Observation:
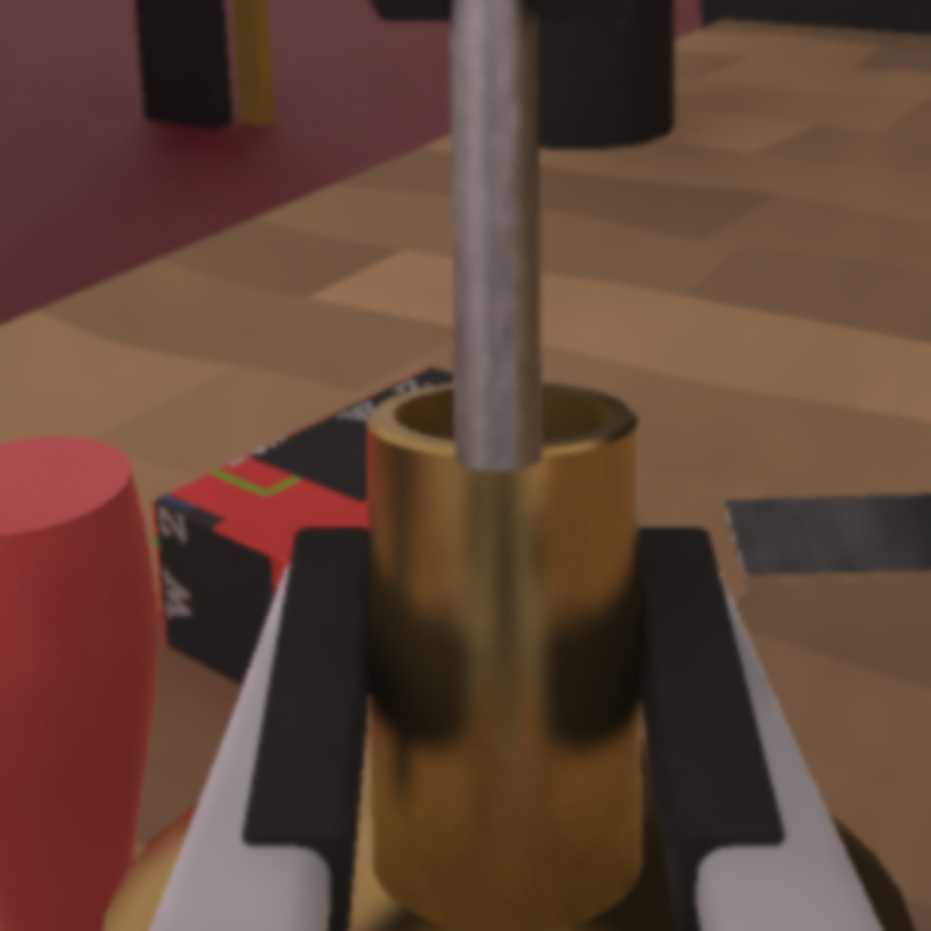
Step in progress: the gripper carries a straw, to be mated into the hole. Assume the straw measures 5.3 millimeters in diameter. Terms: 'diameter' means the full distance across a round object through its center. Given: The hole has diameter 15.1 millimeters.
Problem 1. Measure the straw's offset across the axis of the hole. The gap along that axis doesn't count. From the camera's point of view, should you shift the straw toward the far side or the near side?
The far side

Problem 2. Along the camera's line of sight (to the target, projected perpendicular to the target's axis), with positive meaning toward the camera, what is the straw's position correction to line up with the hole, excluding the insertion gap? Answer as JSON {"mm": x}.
{"mm": -13.2}

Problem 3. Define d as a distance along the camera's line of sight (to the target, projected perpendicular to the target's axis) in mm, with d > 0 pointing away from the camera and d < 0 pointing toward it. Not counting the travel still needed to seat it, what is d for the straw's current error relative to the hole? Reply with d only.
-13.2
